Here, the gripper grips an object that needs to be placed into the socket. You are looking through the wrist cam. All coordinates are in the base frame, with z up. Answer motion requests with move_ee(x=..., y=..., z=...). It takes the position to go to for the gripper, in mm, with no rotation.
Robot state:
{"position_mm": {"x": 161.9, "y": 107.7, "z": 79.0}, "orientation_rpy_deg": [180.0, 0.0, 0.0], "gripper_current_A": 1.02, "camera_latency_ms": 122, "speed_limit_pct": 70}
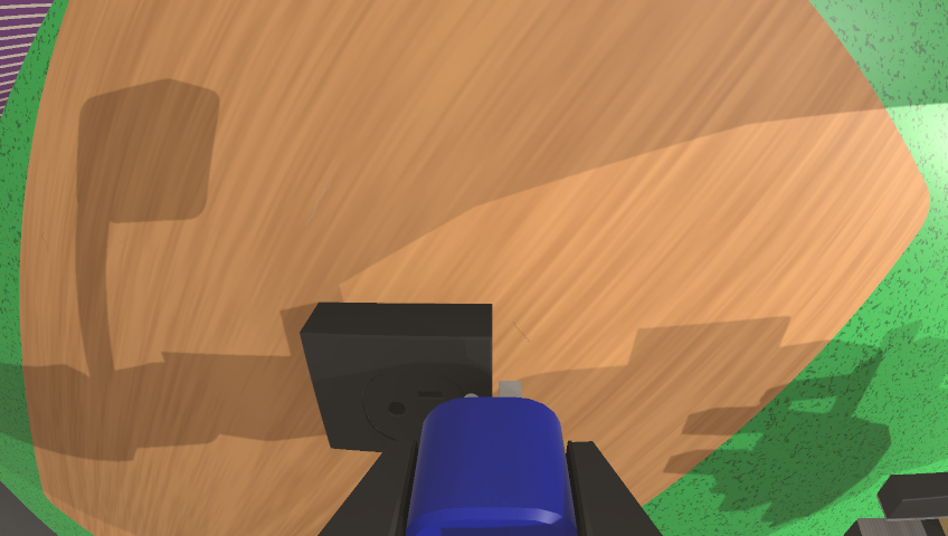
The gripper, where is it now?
{"x": 161.9, "y": 107.7, "z": 79.0}
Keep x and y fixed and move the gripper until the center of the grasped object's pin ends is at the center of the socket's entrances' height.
move_ee(x=161.9, y=107.7, z=77.5)
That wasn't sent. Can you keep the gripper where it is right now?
move_ee(x=161.9, y=107.7, z=79.0)
